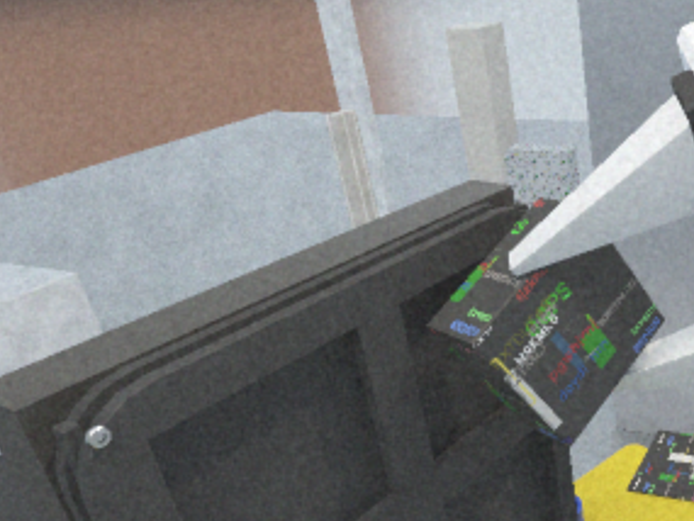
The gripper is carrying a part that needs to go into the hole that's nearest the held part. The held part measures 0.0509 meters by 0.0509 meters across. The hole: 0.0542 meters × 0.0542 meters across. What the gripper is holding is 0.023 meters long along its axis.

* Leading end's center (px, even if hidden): (531, 314)
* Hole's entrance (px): (481, 348)
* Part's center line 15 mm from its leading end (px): (562, 324)
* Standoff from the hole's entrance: 11.8 mm
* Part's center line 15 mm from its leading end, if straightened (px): (572, 323)
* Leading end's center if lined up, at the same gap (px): (511, 355)
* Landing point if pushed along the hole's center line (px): (501, 308)

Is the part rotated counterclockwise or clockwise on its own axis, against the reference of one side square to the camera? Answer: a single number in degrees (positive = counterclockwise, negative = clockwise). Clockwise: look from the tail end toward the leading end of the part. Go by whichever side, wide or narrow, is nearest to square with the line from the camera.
-25.8

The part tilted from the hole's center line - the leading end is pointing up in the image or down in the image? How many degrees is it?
4.2° up

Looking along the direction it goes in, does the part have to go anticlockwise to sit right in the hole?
No

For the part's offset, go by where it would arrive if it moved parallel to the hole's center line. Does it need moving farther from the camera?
No.

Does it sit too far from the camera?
Yes.

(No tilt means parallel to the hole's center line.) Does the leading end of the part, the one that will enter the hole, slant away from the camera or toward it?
away
